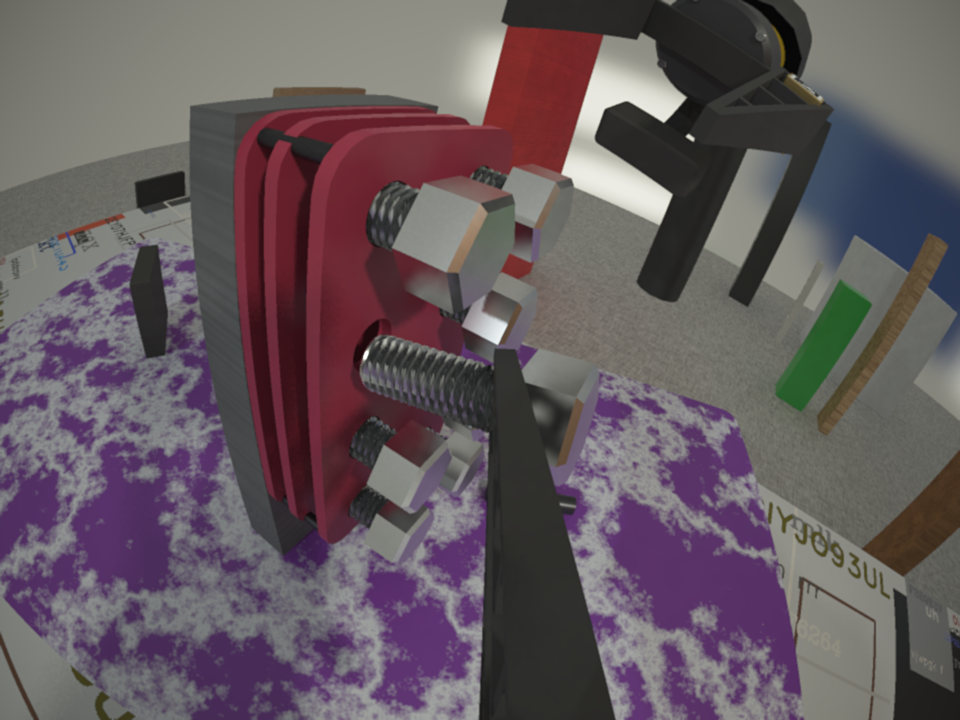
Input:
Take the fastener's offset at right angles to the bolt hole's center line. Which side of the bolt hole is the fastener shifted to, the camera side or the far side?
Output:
The camera side, 3 mm.
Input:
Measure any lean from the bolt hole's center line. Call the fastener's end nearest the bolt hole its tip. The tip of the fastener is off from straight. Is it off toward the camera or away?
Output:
away
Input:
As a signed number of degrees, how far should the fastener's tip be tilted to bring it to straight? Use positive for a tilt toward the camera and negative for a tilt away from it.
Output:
+8°
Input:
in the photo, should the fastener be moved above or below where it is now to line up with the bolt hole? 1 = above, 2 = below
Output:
1
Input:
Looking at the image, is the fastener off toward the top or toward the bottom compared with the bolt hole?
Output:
It's off toward the bottom of the image.
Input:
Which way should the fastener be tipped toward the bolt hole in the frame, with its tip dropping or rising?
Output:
rising
